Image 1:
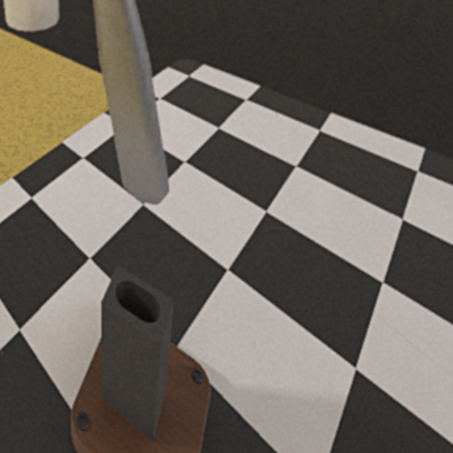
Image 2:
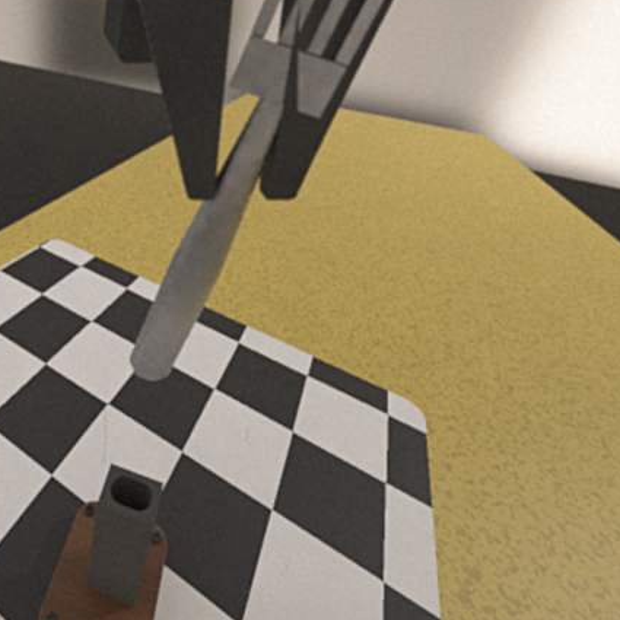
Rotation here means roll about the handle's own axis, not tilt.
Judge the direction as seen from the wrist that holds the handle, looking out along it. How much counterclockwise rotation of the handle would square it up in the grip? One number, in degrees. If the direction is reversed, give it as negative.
11
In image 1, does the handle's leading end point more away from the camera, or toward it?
Away
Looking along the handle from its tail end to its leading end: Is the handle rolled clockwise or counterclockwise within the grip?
Clockwise
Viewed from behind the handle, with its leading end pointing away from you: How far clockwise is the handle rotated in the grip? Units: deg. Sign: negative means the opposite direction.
11
